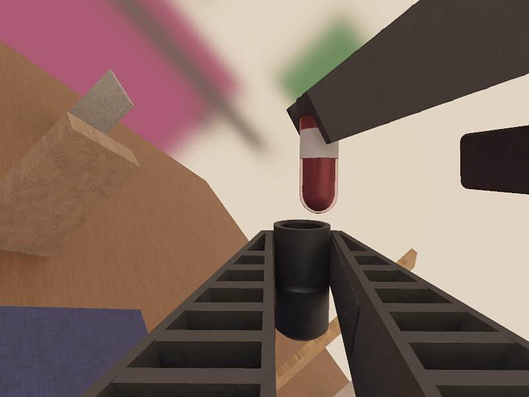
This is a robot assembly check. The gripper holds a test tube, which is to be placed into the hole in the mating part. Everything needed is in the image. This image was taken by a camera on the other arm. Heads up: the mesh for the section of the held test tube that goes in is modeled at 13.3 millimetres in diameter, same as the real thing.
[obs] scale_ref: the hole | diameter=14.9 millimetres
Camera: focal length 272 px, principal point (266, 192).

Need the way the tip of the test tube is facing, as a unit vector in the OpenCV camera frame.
[0.00, 1.00, 0.07]
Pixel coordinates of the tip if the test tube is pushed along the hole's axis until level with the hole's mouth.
(318, 223)
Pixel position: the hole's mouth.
(301, 224)
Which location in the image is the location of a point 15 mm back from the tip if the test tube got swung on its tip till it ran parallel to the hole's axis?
(318, 170)
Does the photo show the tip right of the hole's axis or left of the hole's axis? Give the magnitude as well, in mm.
5.7 mm right
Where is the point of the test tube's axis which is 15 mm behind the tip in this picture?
(318, 170)
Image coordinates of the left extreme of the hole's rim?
(280, 223)
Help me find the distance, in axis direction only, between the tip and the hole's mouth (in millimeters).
3.7
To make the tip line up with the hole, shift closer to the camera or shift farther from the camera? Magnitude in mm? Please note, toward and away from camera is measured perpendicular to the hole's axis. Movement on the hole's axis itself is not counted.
2.4 mm closer
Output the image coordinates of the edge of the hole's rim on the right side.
(323, 224)
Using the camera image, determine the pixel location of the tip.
(318, 213)
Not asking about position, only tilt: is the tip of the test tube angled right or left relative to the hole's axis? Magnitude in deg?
0°
